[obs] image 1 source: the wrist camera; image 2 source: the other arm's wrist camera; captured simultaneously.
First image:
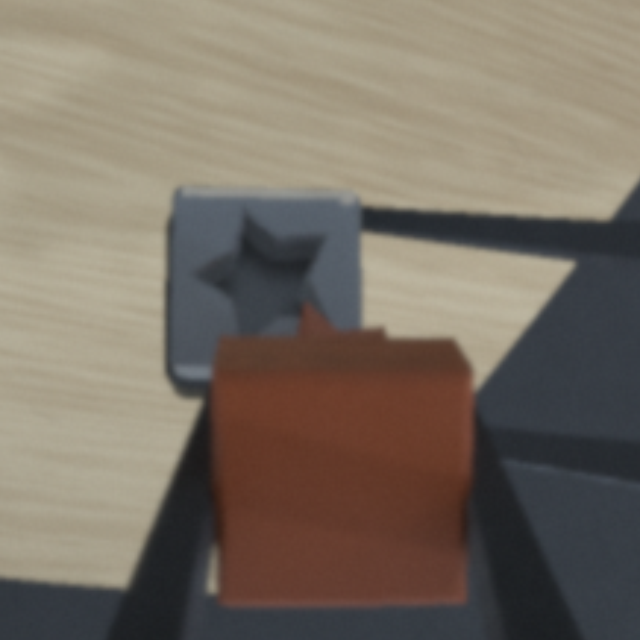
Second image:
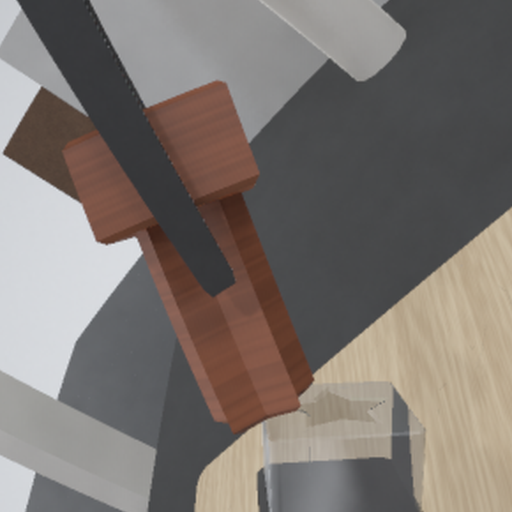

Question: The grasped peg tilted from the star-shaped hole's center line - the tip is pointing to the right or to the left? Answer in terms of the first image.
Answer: right
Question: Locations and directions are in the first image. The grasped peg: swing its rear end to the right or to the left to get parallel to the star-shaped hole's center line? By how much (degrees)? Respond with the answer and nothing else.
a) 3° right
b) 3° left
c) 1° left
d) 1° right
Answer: a
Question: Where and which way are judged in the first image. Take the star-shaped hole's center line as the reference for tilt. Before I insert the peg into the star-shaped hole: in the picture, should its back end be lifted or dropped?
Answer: Lifted
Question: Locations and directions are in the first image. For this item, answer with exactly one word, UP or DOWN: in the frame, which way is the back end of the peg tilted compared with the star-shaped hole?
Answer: DOWN
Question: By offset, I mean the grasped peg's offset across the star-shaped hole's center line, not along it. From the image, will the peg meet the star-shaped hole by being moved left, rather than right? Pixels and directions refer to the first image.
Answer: Yes
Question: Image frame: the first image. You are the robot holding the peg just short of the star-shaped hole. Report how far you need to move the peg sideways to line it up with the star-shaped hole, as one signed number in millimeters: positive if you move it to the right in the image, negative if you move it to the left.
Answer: -8.3 mm
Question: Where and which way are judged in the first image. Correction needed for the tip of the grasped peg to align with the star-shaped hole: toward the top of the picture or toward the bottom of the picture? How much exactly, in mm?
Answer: up, 12.5 mm
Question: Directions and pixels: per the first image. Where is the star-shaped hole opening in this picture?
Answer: x=266, y=275
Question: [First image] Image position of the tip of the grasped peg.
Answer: x=326, y=364
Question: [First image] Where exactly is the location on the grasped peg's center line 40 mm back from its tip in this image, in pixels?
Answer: x=338, y=462
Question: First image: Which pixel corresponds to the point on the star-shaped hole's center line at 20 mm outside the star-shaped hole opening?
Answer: x=274, y=246
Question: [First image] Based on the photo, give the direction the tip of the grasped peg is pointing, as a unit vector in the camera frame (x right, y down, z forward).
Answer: [-0.11, -0.02, 0.99]
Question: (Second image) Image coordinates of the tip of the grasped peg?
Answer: x=267, y=410
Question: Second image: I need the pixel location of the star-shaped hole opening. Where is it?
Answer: x=337, y=406
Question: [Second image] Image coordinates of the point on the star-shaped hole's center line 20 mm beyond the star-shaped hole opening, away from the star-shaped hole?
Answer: x=338, y=295
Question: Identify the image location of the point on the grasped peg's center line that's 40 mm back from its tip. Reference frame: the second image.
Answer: x=172, y=177
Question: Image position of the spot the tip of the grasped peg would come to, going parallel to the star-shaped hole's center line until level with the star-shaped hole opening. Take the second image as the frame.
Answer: x=267, y=427
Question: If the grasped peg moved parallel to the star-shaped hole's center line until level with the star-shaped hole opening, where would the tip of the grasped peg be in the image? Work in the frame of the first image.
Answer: x=324, y=366
